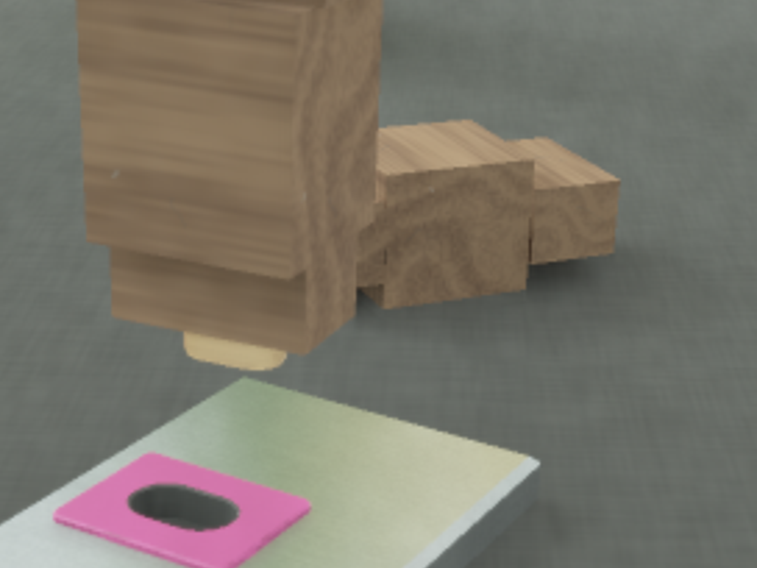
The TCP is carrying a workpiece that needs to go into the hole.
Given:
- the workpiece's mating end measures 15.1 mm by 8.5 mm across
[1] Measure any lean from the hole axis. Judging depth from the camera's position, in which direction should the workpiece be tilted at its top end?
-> Toward the camera's position

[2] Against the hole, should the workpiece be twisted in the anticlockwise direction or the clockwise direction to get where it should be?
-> clockwise

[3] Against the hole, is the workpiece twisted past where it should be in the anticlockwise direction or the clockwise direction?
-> anticlockwise

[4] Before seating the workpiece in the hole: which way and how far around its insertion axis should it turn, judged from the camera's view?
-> clockwise 8°

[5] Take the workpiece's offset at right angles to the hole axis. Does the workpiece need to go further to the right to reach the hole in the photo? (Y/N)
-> N

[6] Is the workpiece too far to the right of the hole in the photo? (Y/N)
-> Y

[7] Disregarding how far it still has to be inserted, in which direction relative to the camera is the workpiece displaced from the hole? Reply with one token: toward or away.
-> away

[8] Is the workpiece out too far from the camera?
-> Yes
